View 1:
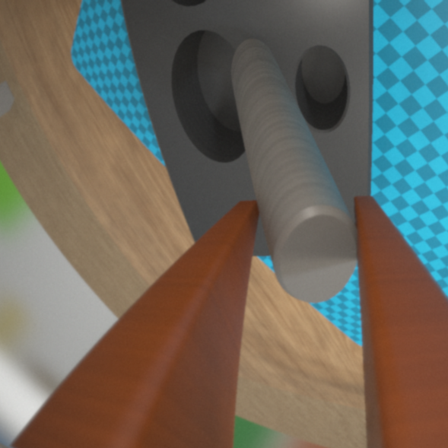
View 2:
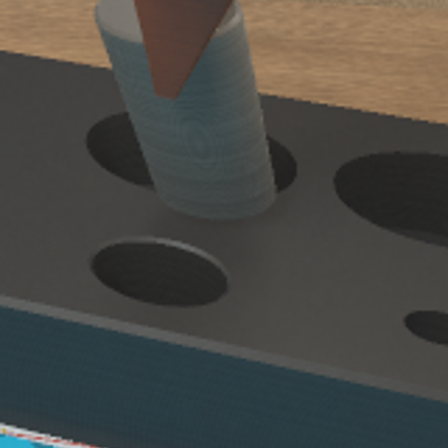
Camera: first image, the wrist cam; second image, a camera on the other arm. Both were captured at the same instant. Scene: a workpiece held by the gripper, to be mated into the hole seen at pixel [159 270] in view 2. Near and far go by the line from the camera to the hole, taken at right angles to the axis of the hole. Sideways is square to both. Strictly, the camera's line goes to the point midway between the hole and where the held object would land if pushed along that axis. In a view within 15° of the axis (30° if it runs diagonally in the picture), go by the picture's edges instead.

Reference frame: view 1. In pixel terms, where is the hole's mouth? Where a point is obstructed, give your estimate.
[321, 91]

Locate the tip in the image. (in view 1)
[255, 77]

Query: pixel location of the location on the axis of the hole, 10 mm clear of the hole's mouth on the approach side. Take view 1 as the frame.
[320, 100]

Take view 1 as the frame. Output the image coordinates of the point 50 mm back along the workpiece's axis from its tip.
[282, 159]

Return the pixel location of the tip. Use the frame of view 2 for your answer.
[215, 192]

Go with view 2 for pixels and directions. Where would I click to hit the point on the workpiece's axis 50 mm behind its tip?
[188, 92]

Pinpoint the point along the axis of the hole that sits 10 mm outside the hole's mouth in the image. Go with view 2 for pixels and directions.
[161, 245]

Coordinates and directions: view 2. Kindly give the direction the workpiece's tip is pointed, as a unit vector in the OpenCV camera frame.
[0.28, 0.50, 0.82]

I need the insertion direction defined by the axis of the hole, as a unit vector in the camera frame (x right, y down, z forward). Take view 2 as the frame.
[0.04, 0.72, 0.70]

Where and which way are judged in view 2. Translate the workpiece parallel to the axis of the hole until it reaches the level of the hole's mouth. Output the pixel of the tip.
[212, 214]

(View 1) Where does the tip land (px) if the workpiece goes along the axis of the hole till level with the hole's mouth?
[259, 71]

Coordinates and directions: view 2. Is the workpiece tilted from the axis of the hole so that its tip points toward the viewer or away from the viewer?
away

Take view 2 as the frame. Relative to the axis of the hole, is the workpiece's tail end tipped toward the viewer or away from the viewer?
toward

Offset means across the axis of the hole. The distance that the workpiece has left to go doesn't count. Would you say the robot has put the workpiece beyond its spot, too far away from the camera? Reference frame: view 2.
Yes

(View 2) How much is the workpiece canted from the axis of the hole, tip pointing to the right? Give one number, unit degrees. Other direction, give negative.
+11

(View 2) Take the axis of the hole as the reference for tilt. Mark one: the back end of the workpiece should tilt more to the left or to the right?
right

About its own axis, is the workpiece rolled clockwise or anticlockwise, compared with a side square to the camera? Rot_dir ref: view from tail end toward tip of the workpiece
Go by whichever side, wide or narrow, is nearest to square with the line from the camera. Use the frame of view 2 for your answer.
clockwise

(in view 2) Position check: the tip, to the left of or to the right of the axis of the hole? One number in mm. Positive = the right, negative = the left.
+12

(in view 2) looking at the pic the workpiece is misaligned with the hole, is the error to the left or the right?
to the right

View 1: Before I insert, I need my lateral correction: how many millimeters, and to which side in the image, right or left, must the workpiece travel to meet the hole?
25 mm, right
